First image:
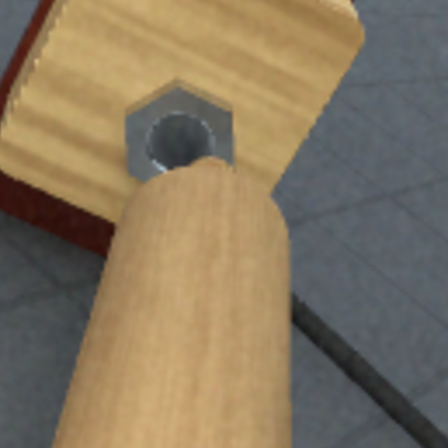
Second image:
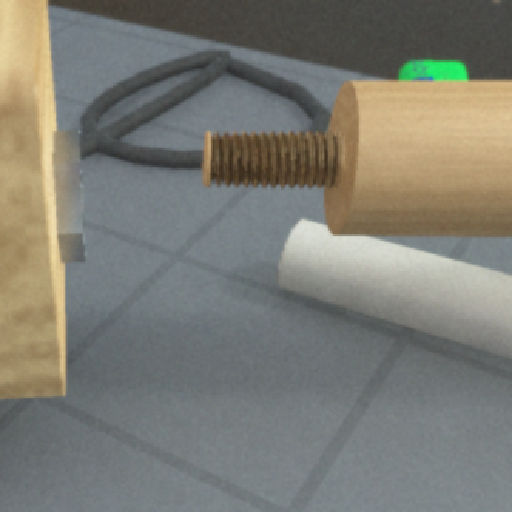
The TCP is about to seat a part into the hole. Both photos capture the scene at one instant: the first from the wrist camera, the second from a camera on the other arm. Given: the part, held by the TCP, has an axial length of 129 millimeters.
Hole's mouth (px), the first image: (179, 144)
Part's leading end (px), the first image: (210, 183)
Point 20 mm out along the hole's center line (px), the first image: (181, 192)
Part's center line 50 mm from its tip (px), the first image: (188, 338)
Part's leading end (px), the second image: (204, 159)
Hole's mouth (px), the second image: (82, 197)
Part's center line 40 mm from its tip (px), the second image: (437, 160)
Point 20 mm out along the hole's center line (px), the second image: (195, 191)
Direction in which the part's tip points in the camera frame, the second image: [-1.00, -0.03, 0.07]
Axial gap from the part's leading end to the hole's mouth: 22 mm
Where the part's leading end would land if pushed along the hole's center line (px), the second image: (80, 165)
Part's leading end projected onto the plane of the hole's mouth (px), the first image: (206, 131)

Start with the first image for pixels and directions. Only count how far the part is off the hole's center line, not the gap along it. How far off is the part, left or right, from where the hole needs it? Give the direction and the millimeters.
5 mm right

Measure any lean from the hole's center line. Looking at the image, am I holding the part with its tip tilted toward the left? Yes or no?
No

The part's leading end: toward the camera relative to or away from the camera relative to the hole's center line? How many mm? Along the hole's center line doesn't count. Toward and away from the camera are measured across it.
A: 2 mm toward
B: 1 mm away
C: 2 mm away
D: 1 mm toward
A

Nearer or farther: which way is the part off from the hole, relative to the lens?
Nearer

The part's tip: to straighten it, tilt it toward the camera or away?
Toward, by 2.9°.

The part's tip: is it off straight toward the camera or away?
Away, by 2.9°.
